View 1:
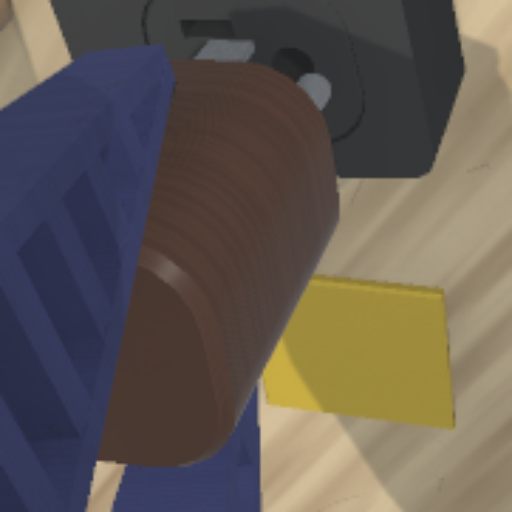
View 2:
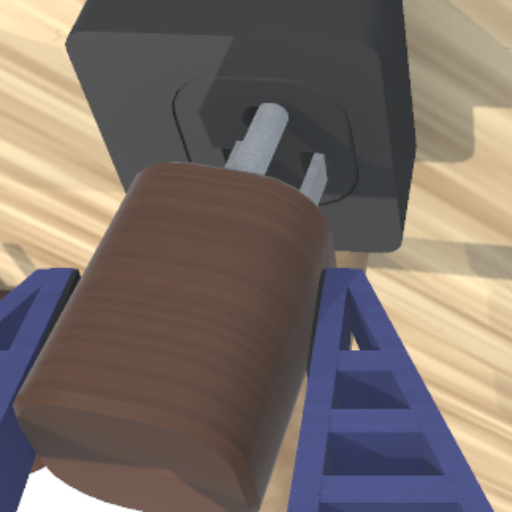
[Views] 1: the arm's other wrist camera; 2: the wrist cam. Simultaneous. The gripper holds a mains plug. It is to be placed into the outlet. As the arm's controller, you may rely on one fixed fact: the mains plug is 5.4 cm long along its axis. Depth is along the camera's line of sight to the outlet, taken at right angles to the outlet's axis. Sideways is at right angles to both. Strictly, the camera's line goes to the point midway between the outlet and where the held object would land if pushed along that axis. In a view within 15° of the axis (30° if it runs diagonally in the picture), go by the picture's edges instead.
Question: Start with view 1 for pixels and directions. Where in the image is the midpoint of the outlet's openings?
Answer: (253, 66)
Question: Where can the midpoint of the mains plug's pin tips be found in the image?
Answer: (275, 85)
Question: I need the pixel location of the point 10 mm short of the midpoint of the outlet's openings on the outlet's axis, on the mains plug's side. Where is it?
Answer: (226, 110)
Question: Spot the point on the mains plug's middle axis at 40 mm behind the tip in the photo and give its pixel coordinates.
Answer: (145, 270)
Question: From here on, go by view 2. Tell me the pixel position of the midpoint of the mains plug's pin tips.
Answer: (279, 137)
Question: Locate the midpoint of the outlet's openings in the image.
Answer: (267, 144)
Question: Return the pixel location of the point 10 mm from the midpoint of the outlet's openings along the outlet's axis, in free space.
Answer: (253, 194)
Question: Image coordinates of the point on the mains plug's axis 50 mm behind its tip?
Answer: (149, 437)
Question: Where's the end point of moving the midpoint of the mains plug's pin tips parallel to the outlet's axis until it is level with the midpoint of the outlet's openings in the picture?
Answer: (280, 132)
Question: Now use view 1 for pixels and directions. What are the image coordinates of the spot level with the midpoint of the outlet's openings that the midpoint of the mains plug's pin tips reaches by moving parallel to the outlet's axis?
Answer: (278, 81)
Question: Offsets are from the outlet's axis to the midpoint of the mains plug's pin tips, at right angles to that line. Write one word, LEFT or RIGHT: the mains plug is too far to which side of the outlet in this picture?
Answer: RIGHT
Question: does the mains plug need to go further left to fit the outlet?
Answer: yes
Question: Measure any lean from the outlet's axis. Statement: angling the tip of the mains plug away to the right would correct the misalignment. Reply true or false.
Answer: false
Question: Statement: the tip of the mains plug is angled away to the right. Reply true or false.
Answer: true
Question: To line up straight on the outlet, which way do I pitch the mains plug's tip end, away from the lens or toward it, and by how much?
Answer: Toward the lens, 5.2°
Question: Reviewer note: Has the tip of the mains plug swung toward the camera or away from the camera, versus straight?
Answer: The tip has swung 5.2° away from the camera.
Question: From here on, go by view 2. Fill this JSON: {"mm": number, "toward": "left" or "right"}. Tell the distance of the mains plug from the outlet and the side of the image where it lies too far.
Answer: {"mm": 1.4, "toward": "right"}
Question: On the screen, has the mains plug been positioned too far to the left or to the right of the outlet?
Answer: It has been positioned too far to the right.
